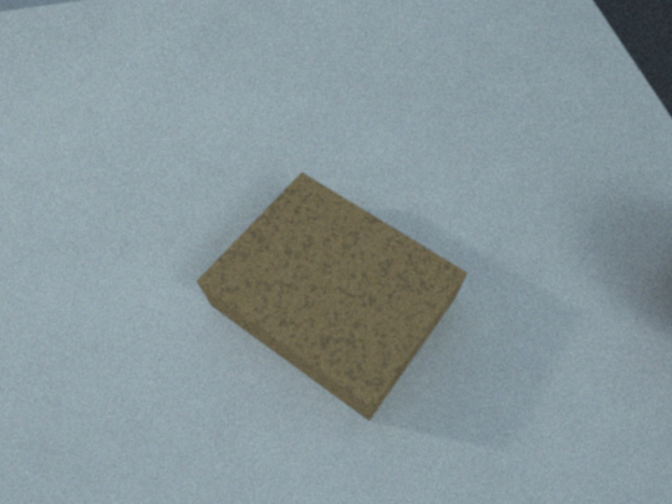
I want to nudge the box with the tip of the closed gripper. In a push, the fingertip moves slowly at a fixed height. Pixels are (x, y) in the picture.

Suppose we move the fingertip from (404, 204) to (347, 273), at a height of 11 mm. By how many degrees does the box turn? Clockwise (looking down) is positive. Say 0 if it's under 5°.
0
